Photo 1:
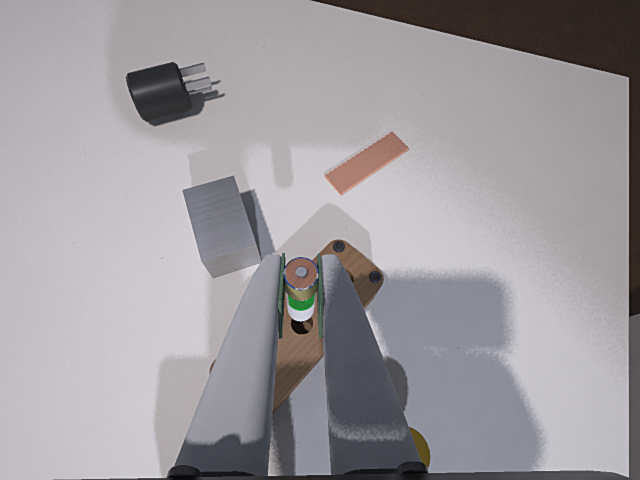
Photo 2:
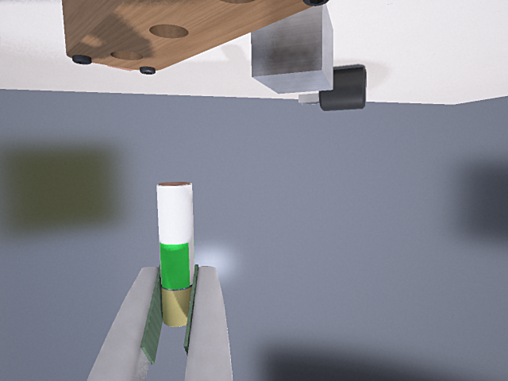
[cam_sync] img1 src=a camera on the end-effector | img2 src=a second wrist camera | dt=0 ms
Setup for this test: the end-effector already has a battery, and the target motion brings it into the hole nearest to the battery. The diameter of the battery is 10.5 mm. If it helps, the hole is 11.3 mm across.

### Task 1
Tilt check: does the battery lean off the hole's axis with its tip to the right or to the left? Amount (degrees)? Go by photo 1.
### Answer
0.6° left
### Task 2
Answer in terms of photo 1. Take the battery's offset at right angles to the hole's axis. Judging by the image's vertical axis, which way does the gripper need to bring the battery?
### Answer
Up
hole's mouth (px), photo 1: (301,323)
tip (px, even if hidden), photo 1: (300,308)
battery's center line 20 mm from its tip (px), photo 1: (301,294)
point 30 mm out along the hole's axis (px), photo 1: (301,309)
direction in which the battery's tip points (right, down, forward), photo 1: [-0.05, 0.39, 0.92]
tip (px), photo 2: (174,183)
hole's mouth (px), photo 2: (169,31)
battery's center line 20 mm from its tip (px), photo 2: (177,246)
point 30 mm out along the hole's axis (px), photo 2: (173,134)
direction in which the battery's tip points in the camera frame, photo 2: [-0.01, -0.99, -0.13]
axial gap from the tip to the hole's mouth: 45 mm
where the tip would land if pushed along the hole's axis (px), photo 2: (167,28)
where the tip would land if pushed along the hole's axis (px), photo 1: (301,329)
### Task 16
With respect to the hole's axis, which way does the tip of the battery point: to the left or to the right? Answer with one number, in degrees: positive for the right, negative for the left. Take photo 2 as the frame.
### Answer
+0.5
